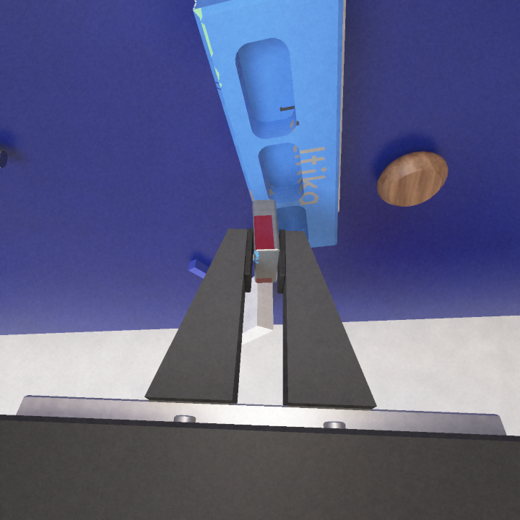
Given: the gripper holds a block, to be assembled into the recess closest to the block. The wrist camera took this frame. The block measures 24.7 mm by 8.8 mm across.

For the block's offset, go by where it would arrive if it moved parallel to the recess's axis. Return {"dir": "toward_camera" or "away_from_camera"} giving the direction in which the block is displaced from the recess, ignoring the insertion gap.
{"dir": "away_from_camera"}

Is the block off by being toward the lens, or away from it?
Away from the lens, 4.1 mm.

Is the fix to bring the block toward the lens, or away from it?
Toward the lens, 4.1 mm.

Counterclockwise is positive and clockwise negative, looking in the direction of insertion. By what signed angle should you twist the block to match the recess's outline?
+11.5°

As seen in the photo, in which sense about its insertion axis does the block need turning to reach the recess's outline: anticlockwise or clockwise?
anticlockwise

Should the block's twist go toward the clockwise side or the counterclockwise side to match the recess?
counterclockwise

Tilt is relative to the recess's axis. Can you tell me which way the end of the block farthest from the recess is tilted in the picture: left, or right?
Right

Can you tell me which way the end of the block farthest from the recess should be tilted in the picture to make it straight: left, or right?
Left

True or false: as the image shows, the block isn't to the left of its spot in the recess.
False

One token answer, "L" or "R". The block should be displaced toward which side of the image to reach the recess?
R

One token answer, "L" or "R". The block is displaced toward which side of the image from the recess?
L

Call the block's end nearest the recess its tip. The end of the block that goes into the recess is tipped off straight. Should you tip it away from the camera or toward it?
away
